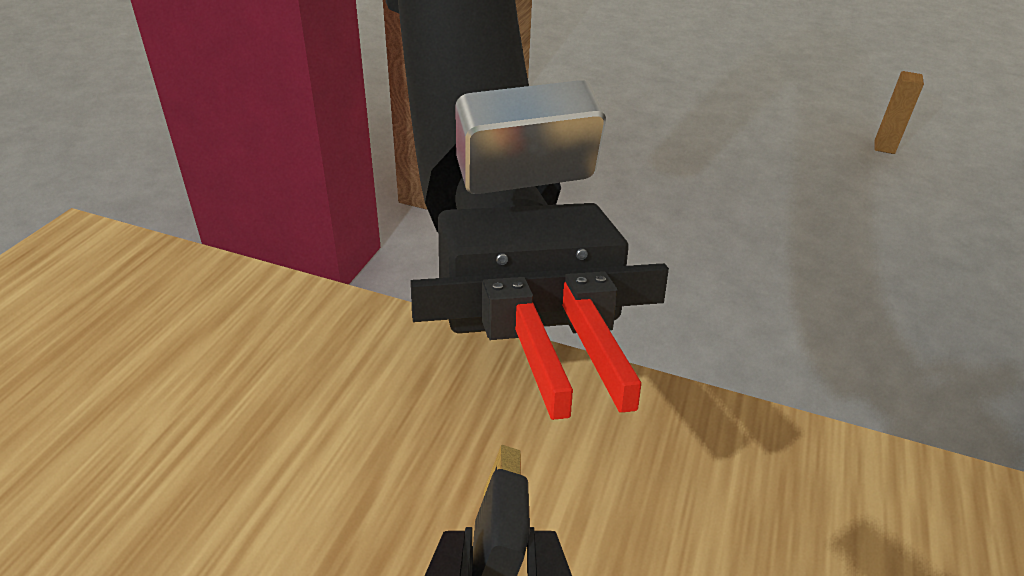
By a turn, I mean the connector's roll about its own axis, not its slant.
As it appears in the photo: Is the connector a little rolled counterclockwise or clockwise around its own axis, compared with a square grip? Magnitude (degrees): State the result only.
18.9° clockwise
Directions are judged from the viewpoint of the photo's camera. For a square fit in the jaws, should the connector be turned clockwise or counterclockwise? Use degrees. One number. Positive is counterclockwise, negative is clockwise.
18.9
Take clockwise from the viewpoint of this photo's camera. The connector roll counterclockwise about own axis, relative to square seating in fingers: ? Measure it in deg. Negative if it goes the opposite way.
-18.9
